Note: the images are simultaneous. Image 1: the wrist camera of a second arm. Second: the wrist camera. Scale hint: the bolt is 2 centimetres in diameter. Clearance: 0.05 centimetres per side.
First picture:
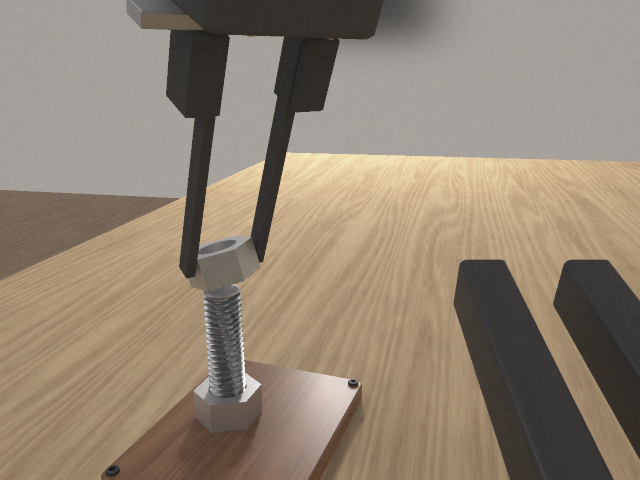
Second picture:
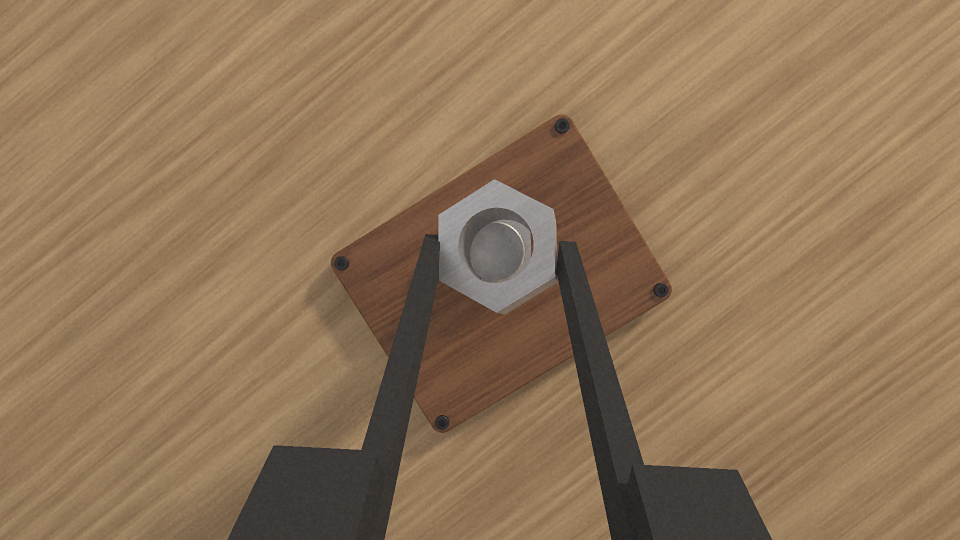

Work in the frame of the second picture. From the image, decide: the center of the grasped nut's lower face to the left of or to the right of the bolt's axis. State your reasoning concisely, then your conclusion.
Leading end at (503, 253), bolt at (494, 251)
Gap along the axis ≈ 5.8 mm
Pushed straight on, it lands at (503, 253)
Its miss has a component of 8.6 px right
Scale that way ≈ 3.19 px/mm
Offset = 8.6 / 3.19 = 2.7 mm
Answer: Right
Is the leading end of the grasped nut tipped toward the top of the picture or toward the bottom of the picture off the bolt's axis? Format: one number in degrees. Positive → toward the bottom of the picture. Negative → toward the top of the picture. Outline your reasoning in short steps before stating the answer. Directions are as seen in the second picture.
Leading end at (503, 253)
10 mm back along its center line: (499, 248)
If it were straight, that would be at (504, 254)
The difference has a component of 5.8 px toward the top of the picture
At about 3.5 px/mm, that's 5.8 / 3.5 = 1.7 mm
Its tail end leans asin(1.7 / 10) = 10° that way, so its leading end points toward the bottom of the picture
Answer: 10
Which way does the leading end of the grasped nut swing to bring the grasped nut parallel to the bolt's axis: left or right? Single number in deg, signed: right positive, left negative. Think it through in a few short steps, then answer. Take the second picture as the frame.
Leading end at (503, 253)
10 mm back along its center line: (499, 248)
If it were straight, that would be at (504, 254)
The difference has a component of 5.8 px left
At about 3.5 px/mm, that's 5.8 / 3.5 = 1.7 mm
Its tail end leans asin(1.7 / 10) = 10° that way, so its leading end points right
Answer: -10
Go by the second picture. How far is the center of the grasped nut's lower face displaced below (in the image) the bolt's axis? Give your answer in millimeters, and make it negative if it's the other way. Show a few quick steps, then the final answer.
Leading end at (503, 253), bolt at (494, 251)
Gap along the axis ≈ 5.8 mm
Pushed straight on, it lands at (503, 253)
Its miss has a component of 1.3 px toward the bottom of the picture
Scale that way ≈ 3.19 px/mm
Offset = 1.3 / 3.19 = 0.4 mm
Answer: 0.4
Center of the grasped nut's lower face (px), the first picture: (226, 277)
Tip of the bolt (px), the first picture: (221, 288)
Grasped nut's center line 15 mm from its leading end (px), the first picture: (217, 250)
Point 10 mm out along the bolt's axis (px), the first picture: (220, 270)
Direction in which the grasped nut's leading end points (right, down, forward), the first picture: [0.24, 0.94, 0.25]
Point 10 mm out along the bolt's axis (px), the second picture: (495, 252)
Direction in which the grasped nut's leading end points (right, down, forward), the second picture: [0.18, 0.11, 0.98]
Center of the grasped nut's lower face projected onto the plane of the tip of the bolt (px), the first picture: (226, 287)
